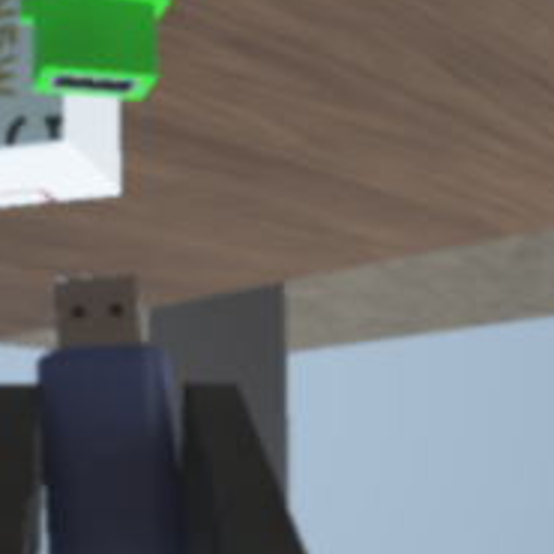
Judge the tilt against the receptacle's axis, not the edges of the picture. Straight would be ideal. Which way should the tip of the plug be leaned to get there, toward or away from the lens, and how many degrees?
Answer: Toward the lens, 18.0°
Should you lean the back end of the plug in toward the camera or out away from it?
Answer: away
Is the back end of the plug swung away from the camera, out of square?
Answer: No
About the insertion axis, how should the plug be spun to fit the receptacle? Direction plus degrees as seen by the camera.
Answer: CW 11.9°
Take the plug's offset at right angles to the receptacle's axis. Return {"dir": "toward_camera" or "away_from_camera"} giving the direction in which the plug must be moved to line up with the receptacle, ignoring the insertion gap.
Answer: {"dir": "away_from_camera"}
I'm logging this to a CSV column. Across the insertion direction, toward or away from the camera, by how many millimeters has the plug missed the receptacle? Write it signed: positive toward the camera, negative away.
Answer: 6.5
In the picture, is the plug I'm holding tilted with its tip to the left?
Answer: Yes
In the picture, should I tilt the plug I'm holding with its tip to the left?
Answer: No
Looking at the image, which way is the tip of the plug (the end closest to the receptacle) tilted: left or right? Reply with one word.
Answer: left
